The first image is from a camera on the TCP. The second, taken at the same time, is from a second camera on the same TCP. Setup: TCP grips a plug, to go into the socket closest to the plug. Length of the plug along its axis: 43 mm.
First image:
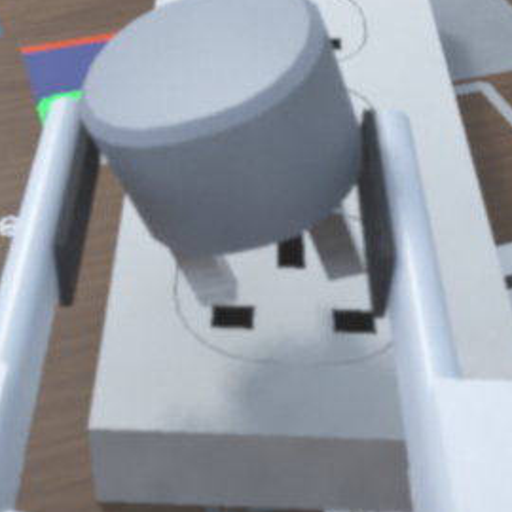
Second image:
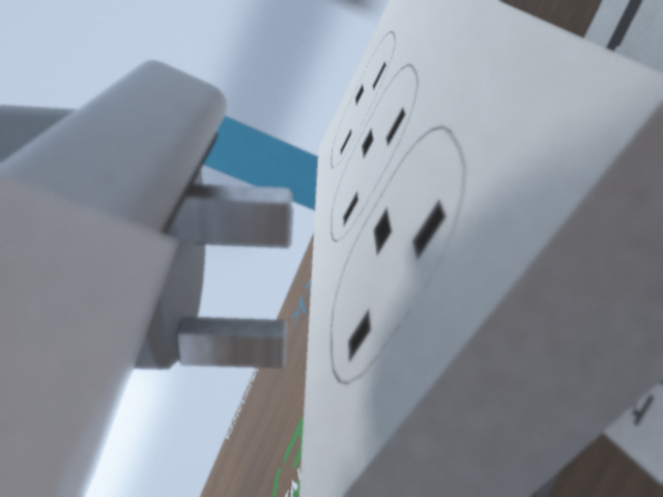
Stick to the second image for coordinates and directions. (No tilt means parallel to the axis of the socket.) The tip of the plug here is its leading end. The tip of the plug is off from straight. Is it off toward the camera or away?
toward
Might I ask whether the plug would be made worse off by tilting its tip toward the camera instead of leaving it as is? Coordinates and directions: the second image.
Yes
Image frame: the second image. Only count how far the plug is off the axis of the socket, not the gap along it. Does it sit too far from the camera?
No.
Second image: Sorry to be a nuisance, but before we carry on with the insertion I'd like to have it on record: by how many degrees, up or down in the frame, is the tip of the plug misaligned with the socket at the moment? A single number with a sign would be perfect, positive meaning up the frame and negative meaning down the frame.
+19°
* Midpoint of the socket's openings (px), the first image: (292, 279)
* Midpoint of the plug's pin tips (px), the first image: (281, 240)
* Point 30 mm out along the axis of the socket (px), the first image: (304, 159)
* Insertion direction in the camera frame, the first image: [-0.03, 0.78, 0.63]
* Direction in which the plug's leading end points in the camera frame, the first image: [0.33, 0.72, 0.61]
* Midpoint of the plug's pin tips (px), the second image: (291, 249)
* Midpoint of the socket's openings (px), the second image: (385, 253)
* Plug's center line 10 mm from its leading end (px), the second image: (226, 247)
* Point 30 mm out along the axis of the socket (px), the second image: (215, 184)
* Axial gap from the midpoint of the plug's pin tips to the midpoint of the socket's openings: 15.6 mm
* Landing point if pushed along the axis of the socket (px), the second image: (379, 284)
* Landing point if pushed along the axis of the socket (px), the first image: (276, 300)
